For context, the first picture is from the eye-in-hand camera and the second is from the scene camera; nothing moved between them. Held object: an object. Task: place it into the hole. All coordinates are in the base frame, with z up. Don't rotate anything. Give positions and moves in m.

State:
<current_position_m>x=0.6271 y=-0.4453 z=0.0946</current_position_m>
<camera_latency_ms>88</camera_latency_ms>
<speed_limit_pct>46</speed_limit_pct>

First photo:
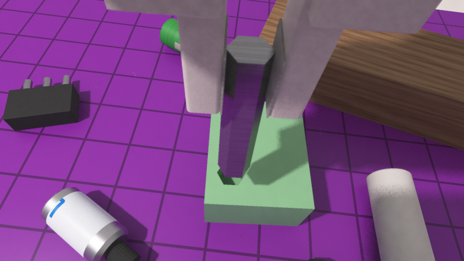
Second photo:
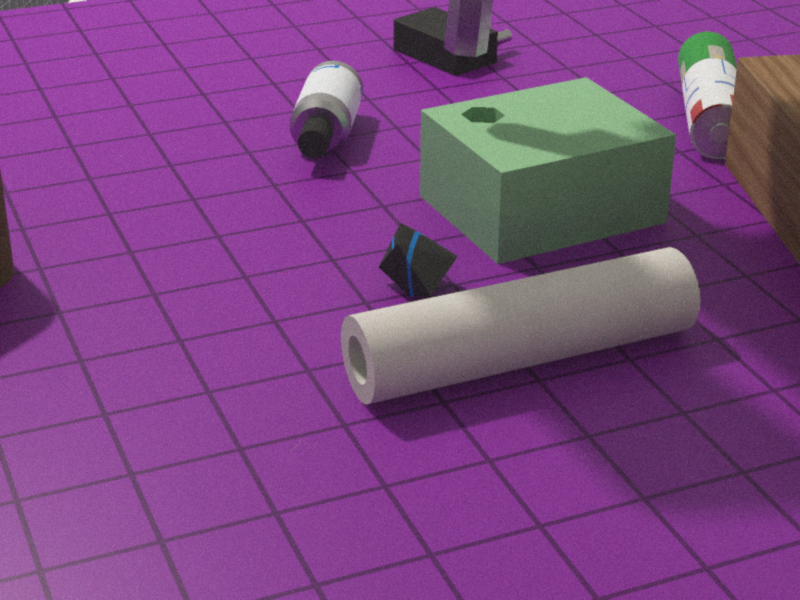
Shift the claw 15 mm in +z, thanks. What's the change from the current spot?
x=0.0000 y=0.0000 z=0.0150
